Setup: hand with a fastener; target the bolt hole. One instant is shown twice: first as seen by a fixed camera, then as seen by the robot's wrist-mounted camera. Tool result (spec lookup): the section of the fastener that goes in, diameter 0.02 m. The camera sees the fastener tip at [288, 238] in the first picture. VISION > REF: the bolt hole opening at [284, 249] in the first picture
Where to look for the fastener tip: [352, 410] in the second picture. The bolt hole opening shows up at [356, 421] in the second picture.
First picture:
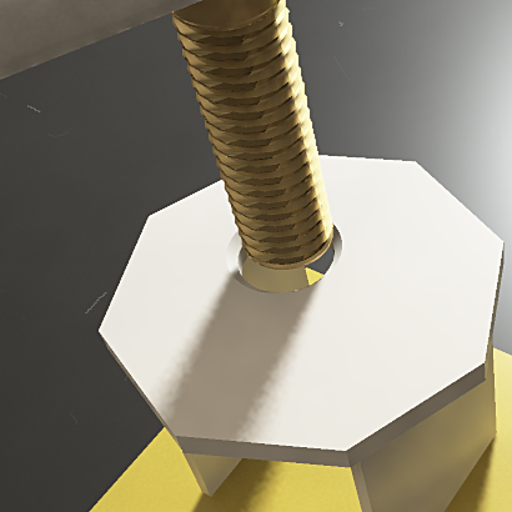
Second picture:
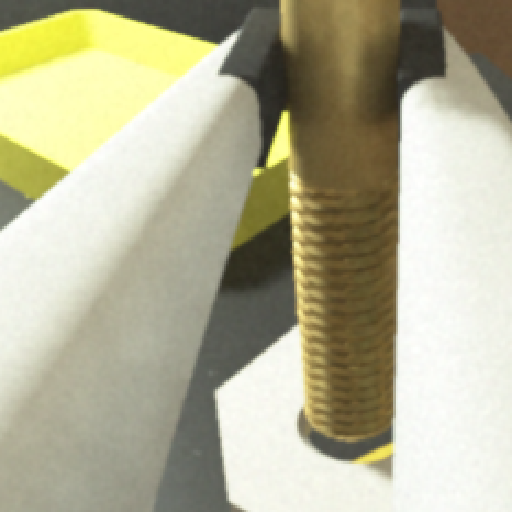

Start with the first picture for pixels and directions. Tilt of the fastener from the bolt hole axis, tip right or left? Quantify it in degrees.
0°
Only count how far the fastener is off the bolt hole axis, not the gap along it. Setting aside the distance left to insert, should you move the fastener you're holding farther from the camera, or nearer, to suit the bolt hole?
Nearer
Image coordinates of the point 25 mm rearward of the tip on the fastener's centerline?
[265, 150]
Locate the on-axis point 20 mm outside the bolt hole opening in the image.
[266, 181]
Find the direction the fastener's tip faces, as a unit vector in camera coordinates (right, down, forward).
[0.01, 0.59, 0.80]
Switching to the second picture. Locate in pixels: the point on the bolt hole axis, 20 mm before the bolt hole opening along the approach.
[354, 352]
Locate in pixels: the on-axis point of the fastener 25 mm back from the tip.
[349, 320]
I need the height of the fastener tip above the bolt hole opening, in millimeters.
2
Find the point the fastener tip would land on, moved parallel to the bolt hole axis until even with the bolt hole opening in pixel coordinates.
[352, 416]
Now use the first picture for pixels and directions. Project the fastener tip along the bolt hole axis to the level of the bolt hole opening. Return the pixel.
[290, 244]
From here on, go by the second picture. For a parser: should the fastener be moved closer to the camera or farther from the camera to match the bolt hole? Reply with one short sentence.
It should be moved closer to the camera.
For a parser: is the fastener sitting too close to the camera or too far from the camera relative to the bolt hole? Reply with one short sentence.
It is too far from the camera.
